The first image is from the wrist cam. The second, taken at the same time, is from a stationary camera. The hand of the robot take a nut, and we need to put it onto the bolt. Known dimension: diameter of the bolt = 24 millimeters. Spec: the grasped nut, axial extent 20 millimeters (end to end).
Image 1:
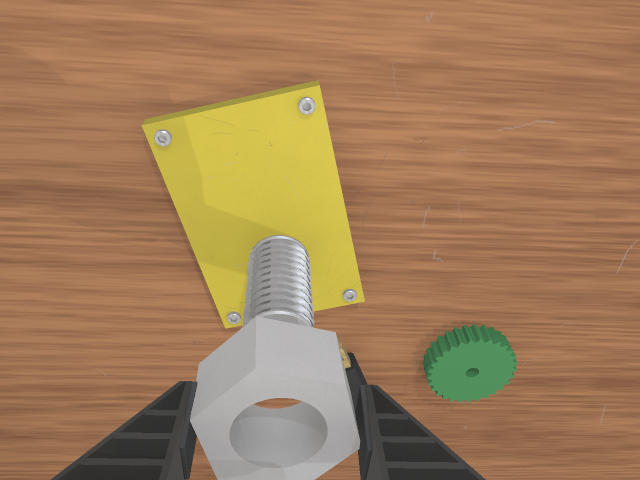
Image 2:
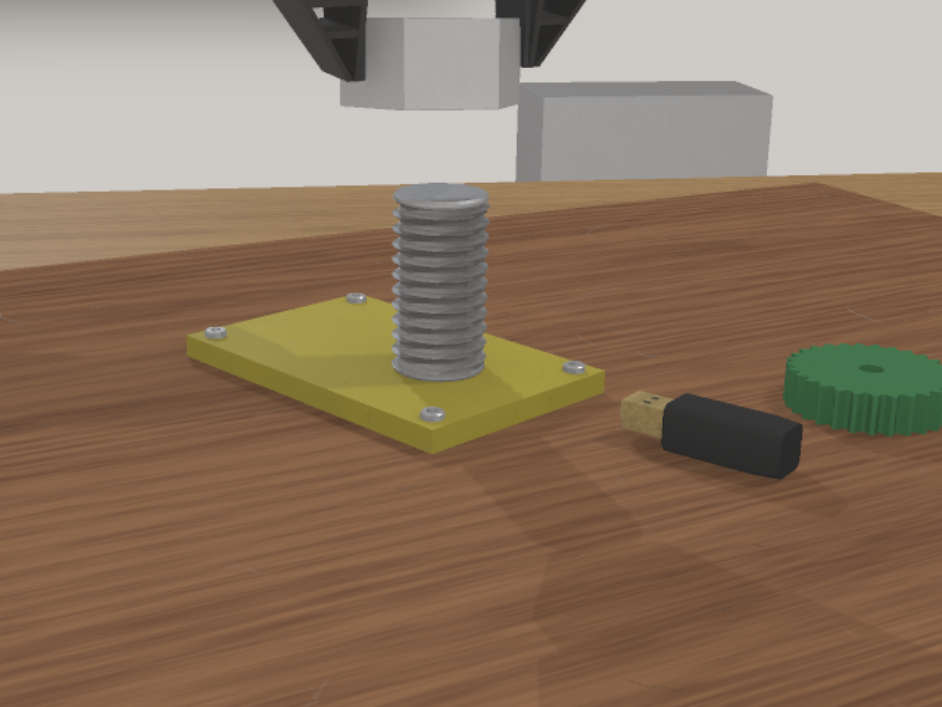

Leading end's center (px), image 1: (277, 376)
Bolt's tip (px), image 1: (278, 339)
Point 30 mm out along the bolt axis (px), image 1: (277, 417)
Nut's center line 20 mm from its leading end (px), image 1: (278, 433)
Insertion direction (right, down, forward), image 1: [-0.05, -0.54, 0.84]
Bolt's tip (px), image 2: (441, 192)
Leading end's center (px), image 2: (431, 105)
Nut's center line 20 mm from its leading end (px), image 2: (431, 19)
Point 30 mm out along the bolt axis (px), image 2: (443, 66)
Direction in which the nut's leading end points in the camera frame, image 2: [-0.01, 0.97, 0.22]
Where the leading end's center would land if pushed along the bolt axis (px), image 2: (430, 188)
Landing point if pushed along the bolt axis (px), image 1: (277, 327)
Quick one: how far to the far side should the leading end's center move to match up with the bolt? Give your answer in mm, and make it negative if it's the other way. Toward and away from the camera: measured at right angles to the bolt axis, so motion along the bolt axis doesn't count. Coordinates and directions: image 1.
5.1
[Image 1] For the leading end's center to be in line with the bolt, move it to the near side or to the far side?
Far side
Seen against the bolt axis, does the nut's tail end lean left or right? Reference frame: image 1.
Right
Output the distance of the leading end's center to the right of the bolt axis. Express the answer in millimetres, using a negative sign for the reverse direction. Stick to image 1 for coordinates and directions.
-0.3
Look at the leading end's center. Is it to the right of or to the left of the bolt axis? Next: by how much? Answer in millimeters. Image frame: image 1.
Left, 0.3 mm
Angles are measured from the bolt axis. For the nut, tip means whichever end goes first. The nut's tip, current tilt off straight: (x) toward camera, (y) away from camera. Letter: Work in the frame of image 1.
y
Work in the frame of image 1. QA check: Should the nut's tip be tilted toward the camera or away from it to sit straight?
The tip should be tilted 5° toward the camera.
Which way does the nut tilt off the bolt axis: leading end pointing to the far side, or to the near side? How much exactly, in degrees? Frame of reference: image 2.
Near side, 5 deg
